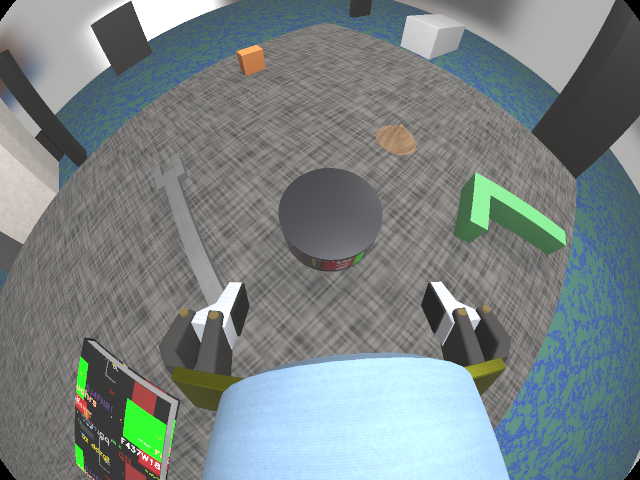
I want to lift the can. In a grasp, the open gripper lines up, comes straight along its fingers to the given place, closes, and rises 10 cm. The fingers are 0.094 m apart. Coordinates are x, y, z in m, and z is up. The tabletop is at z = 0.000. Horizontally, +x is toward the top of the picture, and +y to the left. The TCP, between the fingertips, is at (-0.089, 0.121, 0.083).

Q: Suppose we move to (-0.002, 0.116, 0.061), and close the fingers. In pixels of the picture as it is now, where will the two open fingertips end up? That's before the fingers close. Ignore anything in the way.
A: (275, 180) and (400, 182)

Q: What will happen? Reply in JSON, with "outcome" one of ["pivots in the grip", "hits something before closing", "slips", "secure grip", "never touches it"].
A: {"outcome": "never touches it"}
